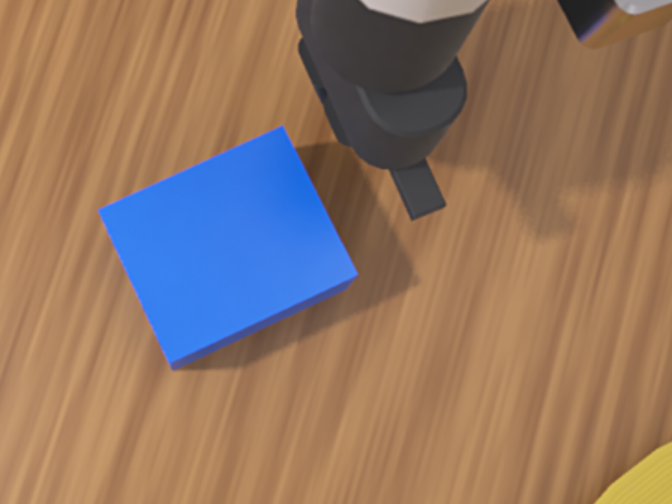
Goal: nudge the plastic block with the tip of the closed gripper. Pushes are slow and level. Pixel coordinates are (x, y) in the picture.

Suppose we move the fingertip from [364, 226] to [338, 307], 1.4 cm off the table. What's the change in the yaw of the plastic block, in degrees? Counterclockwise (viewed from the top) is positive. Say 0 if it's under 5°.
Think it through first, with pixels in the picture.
In the picture, it goes mostly down.
The center of mass is at [226, 250].
The push's line passes right of the center of mass.
Pushing down, right of the center of mass, turns it clockwise.
Answer: -23
